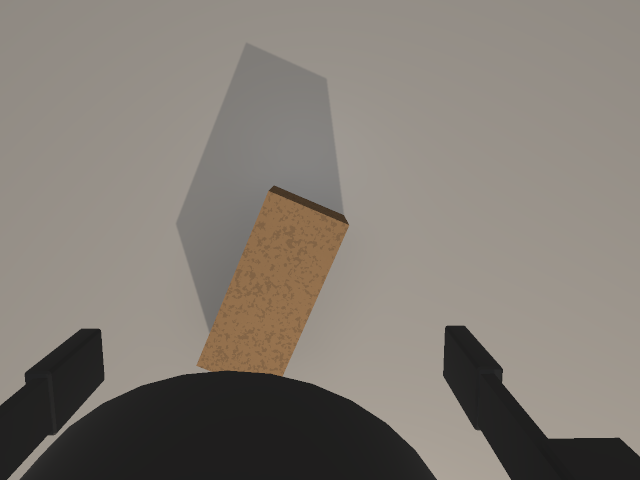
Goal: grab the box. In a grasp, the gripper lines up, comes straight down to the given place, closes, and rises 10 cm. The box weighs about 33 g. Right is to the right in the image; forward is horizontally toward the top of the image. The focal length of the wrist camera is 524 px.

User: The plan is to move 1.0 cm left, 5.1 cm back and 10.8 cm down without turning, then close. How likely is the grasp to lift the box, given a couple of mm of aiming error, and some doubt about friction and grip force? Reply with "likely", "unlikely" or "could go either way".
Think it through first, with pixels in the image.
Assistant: Open fingertips: (175, 369) and (365, 367)
Their height above the table: 2.3 cm
Way in: clear.
The fingers overlap it by 1.4 cm from their tips.
They meet a corner or a slope.
That's too steep for friction to hold.
Answer: unlikely

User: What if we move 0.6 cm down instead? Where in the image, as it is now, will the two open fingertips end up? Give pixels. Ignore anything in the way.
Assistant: (111, 346) and (438, 343)

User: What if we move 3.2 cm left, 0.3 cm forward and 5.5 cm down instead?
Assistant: (73, 292) and (323, 290)

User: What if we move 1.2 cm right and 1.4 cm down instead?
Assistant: (161, 337) and (472, 334)

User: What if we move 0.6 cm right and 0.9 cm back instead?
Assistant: (128, 384) and (464, 380)

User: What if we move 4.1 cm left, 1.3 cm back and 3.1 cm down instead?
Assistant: (18, 357) and (298, 354)

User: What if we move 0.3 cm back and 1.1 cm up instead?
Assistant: (88, 382) and (453, 379)

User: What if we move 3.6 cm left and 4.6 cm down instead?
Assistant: (52, 308) and (314, 306)

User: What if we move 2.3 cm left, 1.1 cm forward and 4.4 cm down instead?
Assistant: (84, 278) and (351, 276)
